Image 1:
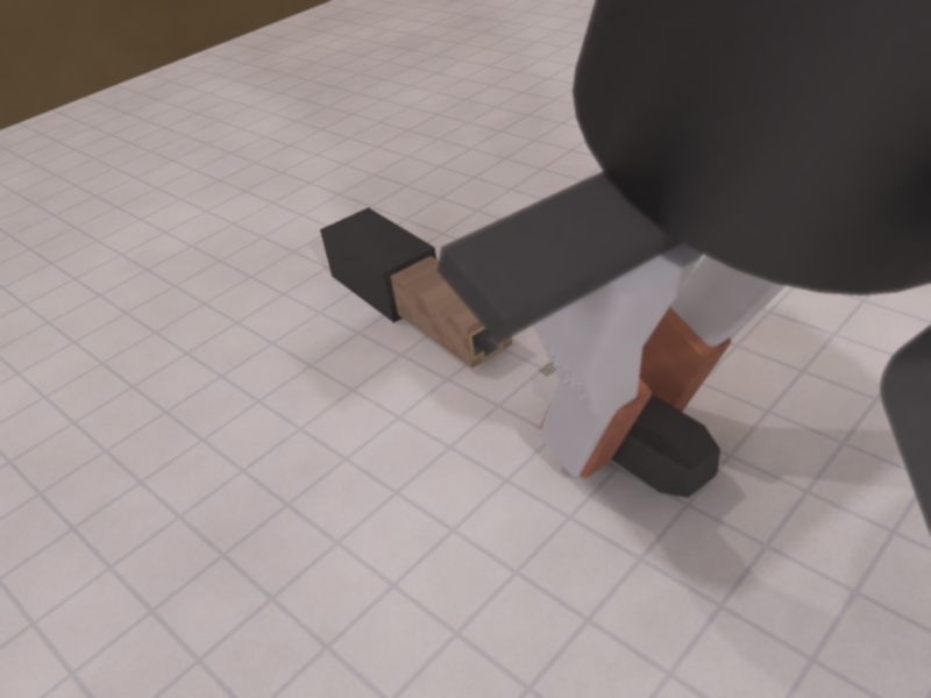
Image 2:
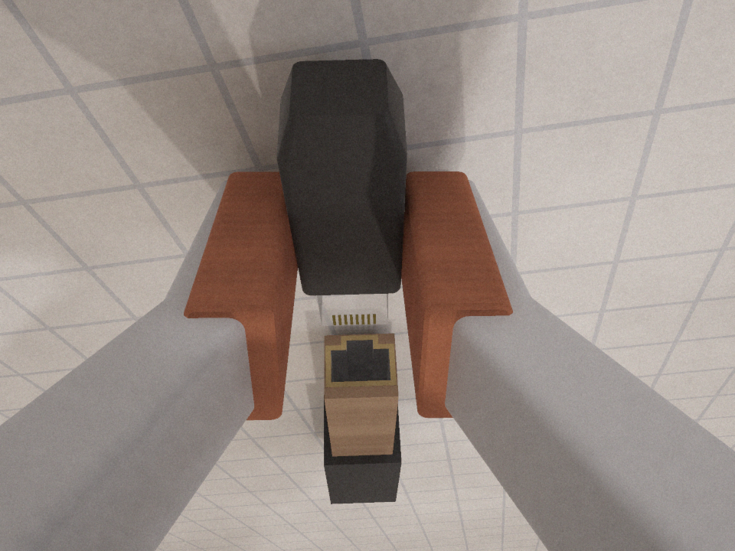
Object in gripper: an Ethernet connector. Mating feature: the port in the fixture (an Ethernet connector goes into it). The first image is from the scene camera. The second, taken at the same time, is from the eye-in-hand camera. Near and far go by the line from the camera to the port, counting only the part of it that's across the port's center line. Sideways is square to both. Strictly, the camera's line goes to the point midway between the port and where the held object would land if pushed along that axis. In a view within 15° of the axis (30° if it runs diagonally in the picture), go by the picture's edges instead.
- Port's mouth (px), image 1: [490, 336]
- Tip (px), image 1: [547, 372]
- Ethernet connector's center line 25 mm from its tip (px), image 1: [618, 418]
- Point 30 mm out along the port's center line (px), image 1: [563, 385]
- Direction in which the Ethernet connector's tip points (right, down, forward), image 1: [-0.62, -0.42, 0.66]
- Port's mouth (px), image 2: [360, 365]
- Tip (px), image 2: [354, 309]
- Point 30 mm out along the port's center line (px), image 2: [359, 289]
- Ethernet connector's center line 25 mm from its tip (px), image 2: [348, 224]
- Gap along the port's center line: 23.2 mm
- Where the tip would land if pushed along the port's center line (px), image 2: [356, 365]
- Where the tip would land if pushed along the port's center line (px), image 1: [492, 335]

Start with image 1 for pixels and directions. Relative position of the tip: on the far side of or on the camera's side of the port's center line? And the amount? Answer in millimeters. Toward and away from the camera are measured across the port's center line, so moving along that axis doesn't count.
0.5 mm to the far side

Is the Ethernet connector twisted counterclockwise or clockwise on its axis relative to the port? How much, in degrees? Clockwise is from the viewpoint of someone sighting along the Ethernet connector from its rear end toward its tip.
1° clockwise

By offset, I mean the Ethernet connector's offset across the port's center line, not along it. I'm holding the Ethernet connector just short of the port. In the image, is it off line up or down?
up

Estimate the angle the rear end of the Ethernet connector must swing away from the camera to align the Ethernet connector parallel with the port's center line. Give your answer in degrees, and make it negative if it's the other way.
-1
